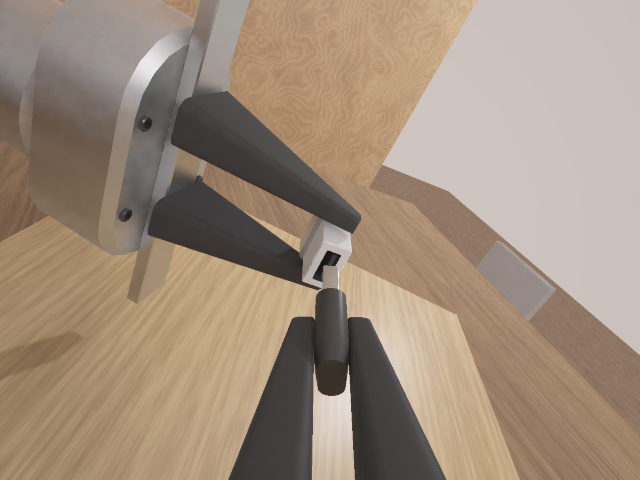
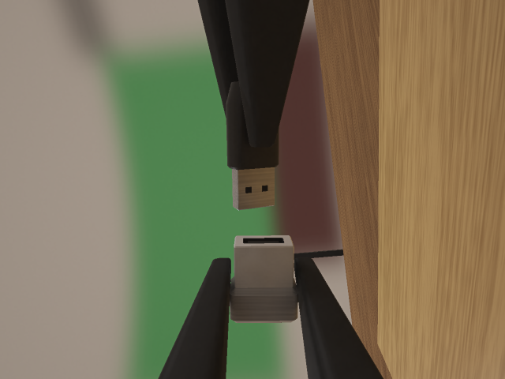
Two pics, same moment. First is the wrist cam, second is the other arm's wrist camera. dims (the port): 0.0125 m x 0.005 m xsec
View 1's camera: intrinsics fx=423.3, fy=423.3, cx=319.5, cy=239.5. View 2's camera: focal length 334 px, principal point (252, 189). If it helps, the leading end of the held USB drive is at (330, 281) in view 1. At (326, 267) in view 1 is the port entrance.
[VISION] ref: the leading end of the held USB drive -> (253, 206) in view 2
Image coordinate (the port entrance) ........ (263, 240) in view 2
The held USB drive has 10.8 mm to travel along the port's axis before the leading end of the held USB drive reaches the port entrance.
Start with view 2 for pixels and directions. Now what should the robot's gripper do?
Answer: Turn the held USB drive 24° clockwise, as seen from its back end. Move the held USB drive 2.9 mm right. Then slide it straight in.
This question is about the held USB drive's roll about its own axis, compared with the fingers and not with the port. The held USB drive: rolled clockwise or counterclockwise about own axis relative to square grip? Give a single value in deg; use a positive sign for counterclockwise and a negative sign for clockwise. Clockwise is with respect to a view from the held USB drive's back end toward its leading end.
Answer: 1
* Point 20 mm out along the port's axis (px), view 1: (327, 309)
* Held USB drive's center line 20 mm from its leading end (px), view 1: (331, 329)
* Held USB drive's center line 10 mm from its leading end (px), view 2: (253, 173)
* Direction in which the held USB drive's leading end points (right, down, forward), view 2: [0.01, 0.98, 0.20]
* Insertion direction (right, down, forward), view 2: [0.00, 0.98, 0.19]
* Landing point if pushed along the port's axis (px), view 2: (253, 240)
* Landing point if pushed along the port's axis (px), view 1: (329, 260)
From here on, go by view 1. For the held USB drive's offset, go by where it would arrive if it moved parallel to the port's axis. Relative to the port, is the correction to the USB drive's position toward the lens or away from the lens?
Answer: Away from the lens
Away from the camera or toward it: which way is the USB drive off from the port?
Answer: toward
